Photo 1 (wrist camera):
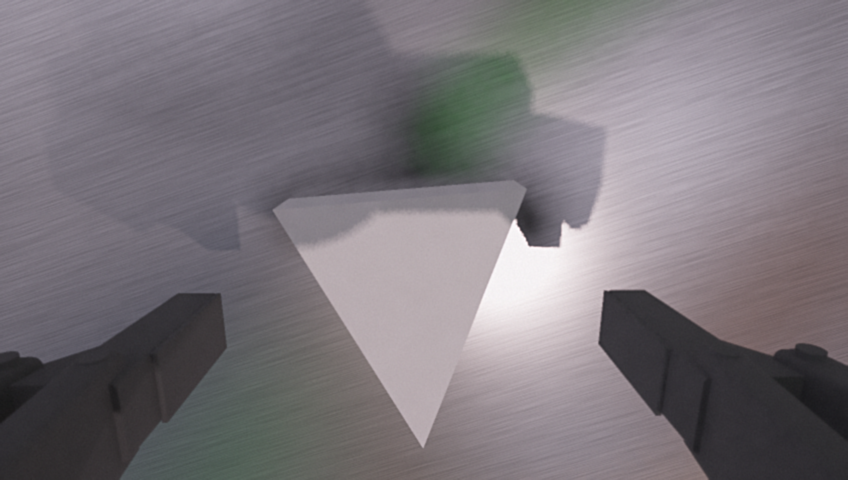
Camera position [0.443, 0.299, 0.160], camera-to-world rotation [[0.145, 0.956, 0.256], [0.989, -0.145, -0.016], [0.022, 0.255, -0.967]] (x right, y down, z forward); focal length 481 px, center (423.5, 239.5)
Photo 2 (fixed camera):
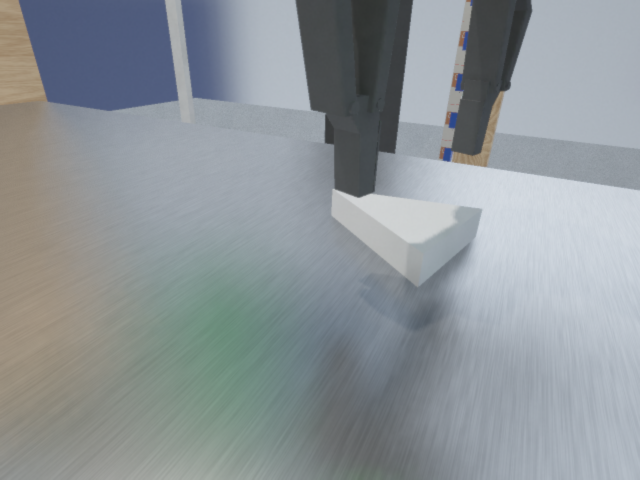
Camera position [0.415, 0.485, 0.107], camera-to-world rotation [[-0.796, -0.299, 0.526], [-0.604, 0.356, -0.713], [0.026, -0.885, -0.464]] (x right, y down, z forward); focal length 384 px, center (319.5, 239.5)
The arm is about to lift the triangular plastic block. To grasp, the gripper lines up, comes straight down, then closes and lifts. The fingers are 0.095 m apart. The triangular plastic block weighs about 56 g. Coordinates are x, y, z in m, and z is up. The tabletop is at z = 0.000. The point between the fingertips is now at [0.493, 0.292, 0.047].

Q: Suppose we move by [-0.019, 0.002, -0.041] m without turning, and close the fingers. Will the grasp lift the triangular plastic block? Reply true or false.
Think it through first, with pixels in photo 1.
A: Open fingertips: [264, 213] and [556, 212]
Their height above the table: 0.006 m
Way in: clear.
The fingers overlap it by 0.013 m from their tips.
Width at the pads: 0.074 m
Once gripped, the pads press on it about 10° from head-on.
Weight: about 56 g
Center of mass: [408, 280], 0.024 m horizontally from the middle of where it's gripped
The pads can hold that.
Answer: true
